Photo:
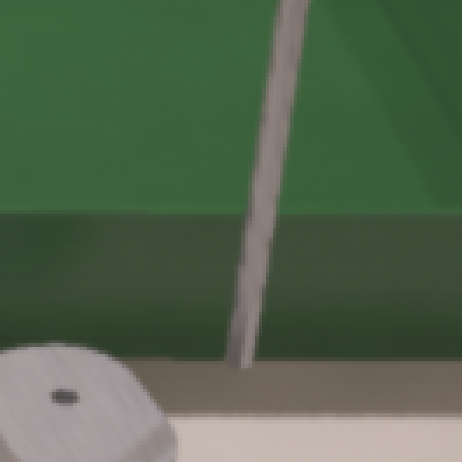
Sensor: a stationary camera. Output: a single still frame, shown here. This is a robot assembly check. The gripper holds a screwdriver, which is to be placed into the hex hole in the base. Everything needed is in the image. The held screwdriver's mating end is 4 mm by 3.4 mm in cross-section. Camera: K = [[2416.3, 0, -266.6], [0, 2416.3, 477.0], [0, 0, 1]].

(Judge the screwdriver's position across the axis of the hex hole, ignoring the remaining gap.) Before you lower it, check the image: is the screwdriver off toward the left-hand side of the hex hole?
No
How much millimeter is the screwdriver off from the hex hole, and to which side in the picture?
23.8 mm to the right
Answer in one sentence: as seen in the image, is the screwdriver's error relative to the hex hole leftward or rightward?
Its error is rightward.
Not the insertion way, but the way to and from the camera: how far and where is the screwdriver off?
13.4 mm too far from the camera
